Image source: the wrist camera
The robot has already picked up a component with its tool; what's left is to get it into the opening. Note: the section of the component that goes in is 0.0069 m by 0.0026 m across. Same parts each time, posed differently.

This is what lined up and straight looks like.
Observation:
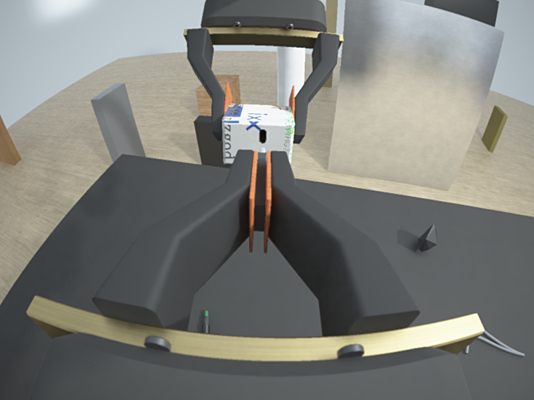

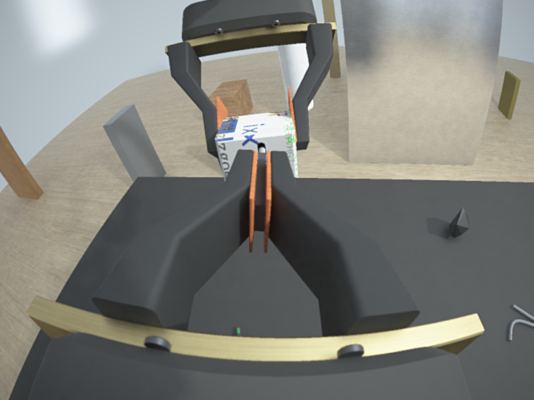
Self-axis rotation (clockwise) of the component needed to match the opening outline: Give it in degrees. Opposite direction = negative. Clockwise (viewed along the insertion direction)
-9
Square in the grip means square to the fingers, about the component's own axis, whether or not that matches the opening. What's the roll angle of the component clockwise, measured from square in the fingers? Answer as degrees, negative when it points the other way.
0

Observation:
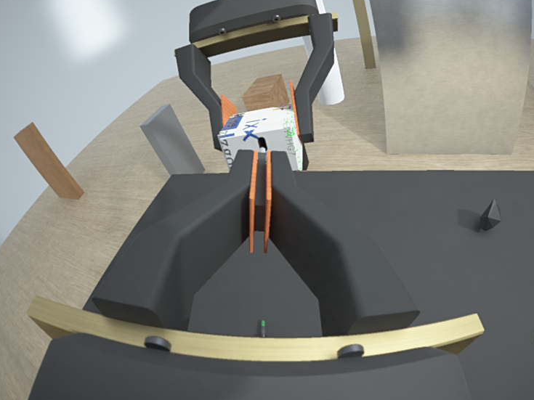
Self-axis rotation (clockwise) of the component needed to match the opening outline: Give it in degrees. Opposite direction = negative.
-15
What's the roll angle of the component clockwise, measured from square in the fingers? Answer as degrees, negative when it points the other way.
0

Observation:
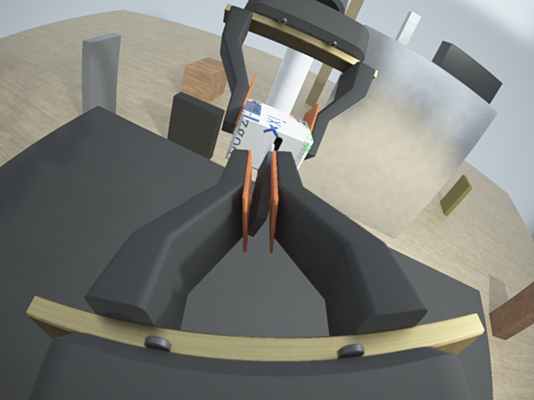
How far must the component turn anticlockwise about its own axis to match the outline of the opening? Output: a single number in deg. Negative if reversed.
2
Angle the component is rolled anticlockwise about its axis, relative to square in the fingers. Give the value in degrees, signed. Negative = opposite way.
-22

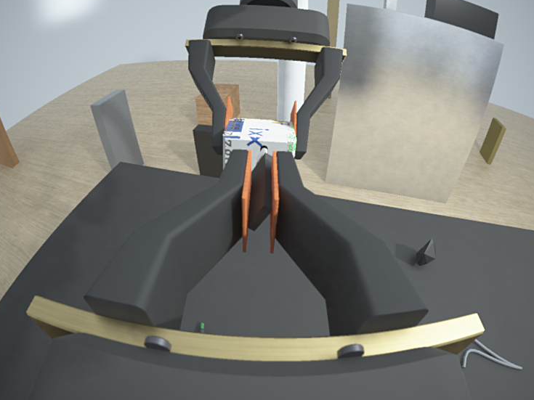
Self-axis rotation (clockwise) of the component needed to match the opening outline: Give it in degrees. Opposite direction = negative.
-29
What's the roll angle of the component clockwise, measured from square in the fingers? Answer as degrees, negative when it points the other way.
30

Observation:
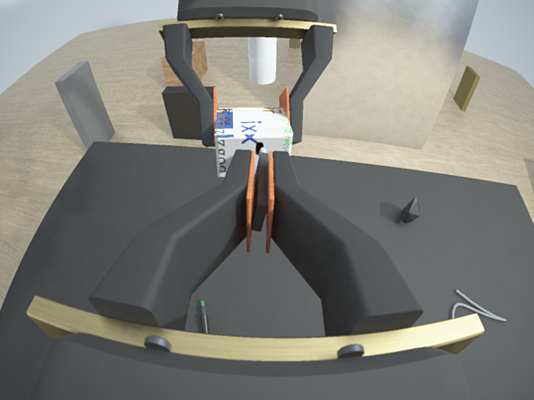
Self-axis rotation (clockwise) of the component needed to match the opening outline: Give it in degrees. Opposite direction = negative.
-10
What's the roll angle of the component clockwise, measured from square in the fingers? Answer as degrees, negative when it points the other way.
10

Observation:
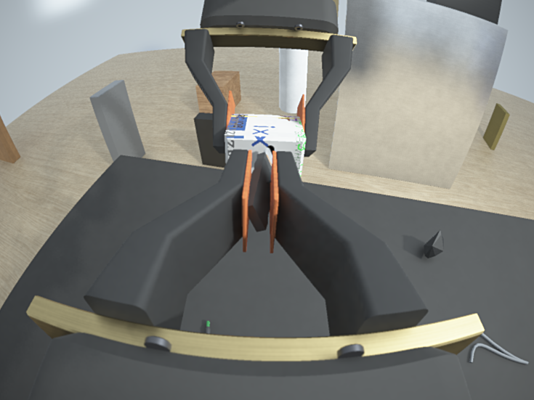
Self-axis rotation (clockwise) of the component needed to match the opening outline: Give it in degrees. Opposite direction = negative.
24
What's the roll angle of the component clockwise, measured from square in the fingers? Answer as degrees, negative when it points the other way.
-24

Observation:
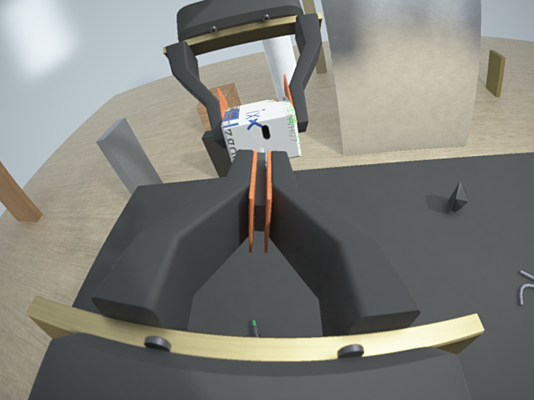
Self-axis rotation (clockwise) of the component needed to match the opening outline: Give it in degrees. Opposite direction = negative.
-14
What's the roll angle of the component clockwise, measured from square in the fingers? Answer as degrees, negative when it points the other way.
0
